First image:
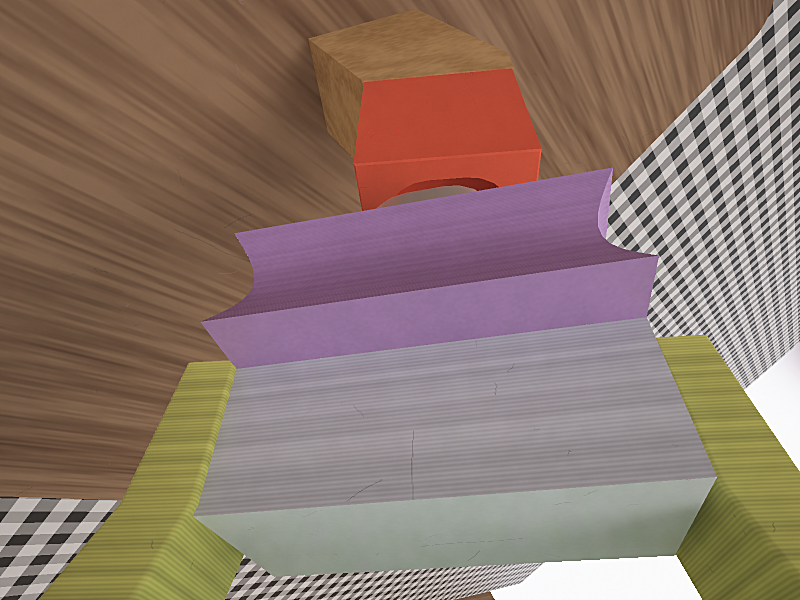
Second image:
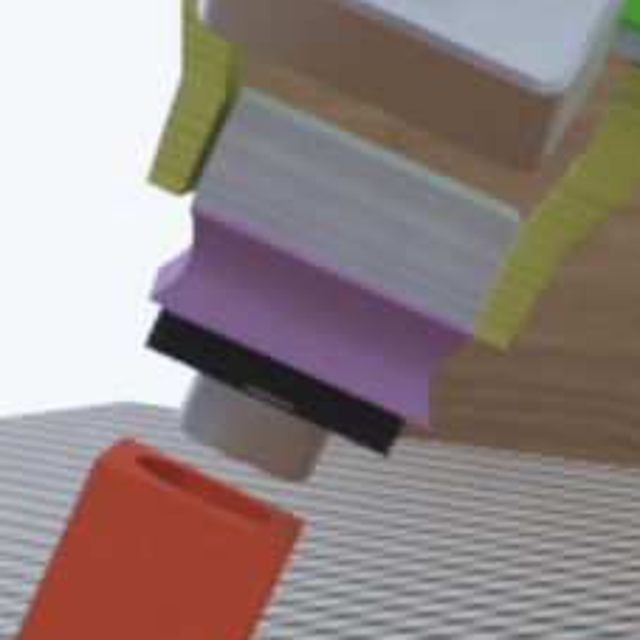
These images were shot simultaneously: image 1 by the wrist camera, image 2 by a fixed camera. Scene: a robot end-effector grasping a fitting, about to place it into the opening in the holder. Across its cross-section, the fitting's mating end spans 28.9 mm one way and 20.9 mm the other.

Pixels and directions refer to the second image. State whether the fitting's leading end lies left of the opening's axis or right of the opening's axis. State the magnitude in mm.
3.4 mm right
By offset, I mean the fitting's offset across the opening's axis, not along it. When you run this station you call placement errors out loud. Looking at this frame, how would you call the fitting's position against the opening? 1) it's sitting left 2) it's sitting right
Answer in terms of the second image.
2
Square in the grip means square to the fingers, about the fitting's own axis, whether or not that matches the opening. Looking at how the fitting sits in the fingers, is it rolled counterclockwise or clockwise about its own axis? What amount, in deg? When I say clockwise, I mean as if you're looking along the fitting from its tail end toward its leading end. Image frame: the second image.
7 deg counterclockwise
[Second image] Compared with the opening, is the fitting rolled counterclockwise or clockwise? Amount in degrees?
7 deg counterclockwise
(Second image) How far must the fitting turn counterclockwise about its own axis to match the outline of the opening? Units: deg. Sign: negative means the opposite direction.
-7
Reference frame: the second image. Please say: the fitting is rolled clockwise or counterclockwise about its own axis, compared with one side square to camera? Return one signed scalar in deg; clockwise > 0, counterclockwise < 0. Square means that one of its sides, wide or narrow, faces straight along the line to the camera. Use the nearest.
-3
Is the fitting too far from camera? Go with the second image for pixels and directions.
No
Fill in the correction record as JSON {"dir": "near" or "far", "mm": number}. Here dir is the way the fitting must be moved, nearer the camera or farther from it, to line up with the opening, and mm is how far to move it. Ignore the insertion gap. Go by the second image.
{"dir": "far", "mm": 6.2}
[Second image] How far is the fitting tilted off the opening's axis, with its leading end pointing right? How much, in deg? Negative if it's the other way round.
0
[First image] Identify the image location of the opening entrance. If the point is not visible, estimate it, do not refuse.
(448, 218)
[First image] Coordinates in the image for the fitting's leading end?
(432, 227)
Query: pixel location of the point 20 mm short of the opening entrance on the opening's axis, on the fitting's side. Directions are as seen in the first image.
(454, 276)
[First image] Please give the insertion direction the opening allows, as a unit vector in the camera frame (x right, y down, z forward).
[0.00, -0.72, 0.69]
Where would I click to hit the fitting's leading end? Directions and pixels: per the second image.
(240, 451)
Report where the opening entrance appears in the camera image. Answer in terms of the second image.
(203, 488)
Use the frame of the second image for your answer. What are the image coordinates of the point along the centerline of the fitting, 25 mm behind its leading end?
(294, 335)
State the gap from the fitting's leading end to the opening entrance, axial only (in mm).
10.9
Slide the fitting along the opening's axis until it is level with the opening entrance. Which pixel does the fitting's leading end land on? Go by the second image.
(217, 501)
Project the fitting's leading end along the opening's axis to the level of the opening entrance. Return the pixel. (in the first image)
(430, 198)
